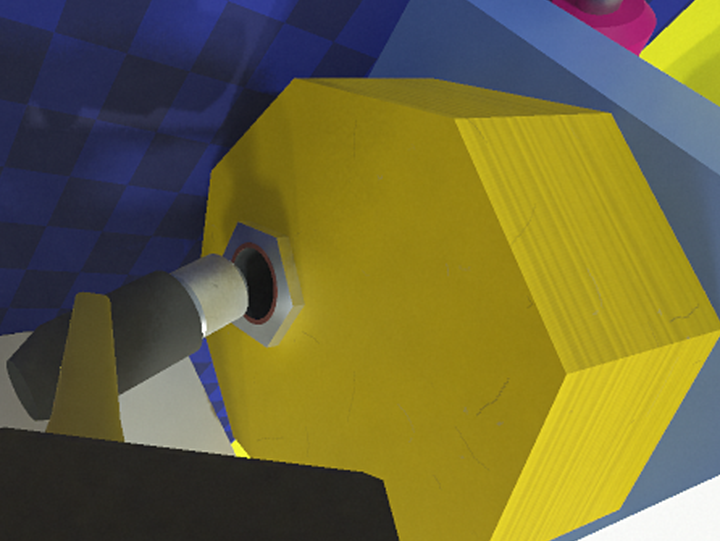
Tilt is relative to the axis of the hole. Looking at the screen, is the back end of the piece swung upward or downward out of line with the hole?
downward

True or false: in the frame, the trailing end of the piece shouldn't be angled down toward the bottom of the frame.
True

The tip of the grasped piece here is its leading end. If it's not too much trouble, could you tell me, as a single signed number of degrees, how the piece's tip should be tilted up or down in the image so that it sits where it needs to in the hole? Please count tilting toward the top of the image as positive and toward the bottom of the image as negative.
-16°

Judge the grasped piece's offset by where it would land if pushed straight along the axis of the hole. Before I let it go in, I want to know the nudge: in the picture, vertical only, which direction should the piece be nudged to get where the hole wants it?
Down

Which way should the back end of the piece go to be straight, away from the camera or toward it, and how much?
Away from the camera, 4 degrees.

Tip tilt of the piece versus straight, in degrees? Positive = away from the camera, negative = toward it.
+4°
